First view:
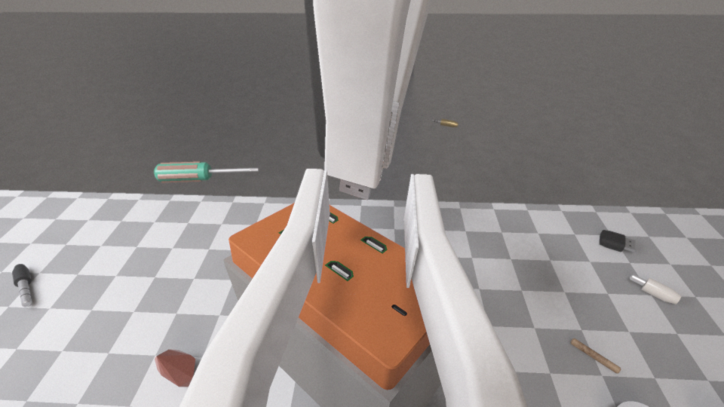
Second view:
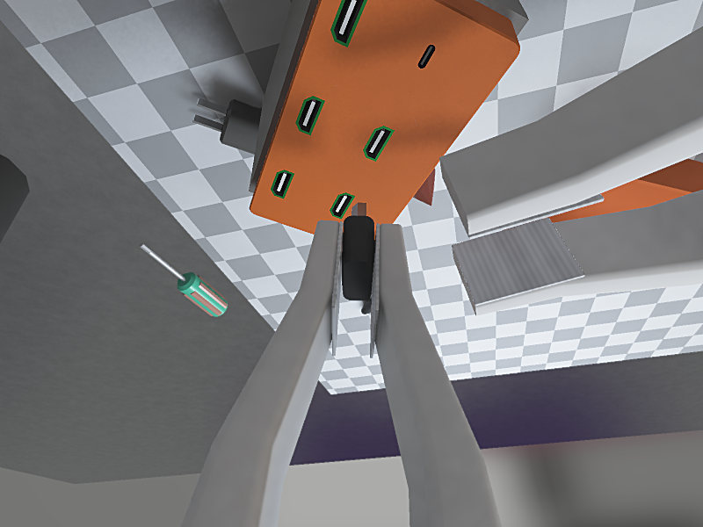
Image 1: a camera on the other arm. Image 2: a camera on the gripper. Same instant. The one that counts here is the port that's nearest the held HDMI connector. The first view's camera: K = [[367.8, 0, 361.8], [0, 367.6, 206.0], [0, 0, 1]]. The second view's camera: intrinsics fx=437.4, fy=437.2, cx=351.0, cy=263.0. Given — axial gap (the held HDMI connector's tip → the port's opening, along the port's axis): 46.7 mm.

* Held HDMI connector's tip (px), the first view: (354, 193)
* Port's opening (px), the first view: (340, 269)
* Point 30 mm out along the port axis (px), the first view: (342, 225)
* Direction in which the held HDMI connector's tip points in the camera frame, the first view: [-0.14, 0.76, 0.64]
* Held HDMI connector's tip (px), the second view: (358, 219)
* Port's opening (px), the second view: (376, 143)
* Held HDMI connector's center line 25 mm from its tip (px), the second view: (357, 275)
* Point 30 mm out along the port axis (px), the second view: (373, 194)
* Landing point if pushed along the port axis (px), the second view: (366, 134)
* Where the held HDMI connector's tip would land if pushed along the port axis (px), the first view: (350, 266)
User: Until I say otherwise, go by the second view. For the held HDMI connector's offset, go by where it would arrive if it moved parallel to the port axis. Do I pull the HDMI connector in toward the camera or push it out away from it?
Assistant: Push it out away from the camera, 3.9 mm.
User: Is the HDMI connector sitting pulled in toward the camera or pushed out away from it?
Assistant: Pulled in toward the camera, 3.9 mm.
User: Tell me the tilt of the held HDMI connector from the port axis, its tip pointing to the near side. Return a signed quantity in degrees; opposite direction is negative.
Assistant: -6
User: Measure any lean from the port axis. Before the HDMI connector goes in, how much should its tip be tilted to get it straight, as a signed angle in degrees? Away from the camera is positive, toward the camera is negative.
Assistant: -6°
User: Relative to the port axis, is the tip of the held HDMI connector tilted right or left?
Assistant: Left
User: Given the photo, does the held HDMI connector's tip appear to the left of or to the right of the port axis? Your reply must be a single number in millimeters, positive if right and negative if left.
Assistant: -4.5
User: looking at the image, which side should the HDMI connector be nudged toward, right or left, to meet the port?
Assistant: right
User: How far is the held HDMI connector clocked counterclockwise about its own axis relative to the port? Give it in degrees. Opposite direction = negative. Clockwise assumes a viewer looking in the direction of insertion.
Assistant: 22
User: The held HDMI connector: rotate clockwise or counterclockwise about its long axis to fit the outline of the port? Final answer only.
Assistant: Clockwise
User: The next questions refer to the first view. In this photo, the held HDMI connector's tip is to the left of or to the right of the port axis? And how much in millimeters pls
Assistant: Right, 5.1 mm
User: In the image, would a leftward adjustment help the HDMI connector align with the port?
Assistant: Yes
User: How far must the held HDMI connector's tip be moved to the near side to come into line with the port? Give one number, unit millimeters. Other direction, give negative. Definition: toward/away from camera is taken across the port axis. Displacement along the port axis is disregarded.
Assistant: 3.0
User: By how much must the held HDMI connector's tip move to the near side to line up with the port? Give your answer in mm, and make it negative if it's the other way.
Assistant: 3.0
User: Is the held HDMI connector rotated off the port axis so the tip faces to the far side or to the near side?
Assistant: Far side
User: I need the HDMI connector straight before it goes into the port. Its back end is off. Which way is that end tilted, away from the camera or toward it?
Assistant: Toward the camera.
